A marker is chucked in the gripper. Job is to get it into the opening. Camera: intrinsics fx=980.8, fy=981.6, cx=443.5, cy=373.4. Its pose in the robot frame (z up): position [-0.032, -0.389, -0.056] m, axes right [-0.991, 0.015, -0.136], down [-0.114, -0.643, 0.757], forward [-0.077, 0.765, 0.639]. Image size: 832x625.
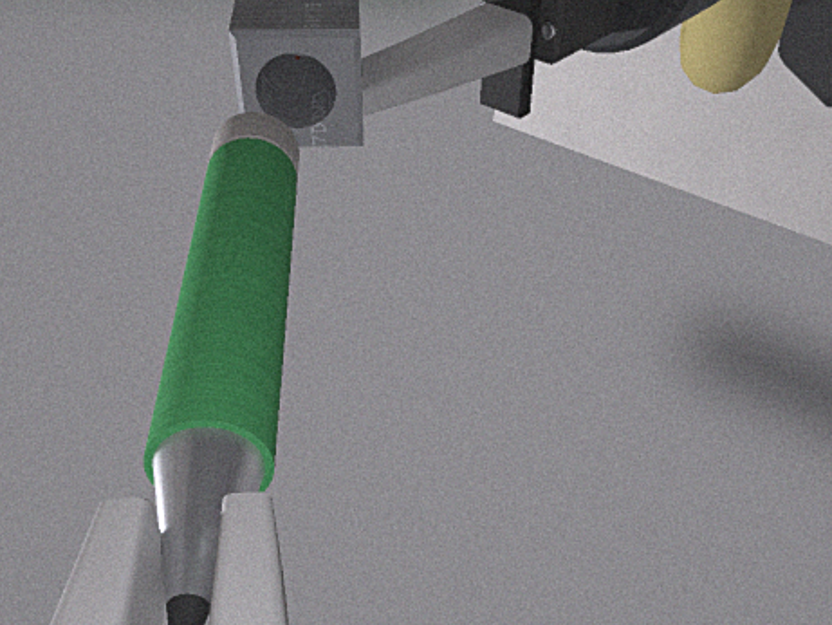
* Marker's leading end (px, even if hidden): [256, 148]
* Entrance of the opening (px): [295, 91]
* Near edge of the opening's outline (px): [300, 53]
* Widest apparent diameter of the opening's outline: 82 px
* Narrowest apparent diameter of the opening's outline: 74 px
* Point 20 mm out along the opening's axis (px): [292, 140]
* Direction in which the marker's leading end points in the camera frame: [-0.07, -0.65, 0.75]
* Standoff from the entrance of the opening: 26.5 mm
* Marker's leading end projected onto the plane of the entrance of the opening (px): [265, 82]

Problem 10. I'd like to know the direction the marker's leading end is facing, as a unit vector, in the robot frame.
[0.09, 1.00, 0.00]

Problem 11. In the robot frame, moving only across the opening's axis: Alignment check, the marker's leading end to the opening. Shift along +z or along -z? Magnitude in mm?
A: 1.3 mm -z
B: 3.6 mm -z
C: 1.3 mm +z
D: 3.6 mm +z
C

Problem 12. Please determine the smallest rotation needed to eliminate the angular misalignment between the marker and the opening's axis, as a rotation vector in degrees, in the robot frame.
[-1, 0, 0]

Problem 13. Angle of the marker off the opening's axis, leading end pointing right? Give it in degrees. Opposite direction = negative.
0

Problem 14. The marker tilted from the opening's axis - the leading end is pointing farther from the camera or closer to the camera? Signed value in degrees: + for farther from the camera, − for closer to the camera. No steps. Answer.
1

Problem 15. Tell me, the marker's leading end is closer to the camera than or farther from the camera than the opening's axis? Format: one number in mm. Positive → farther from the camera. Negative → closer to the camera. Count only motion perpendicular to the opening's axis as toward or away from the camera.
-0.9
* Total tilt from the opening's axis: 1°
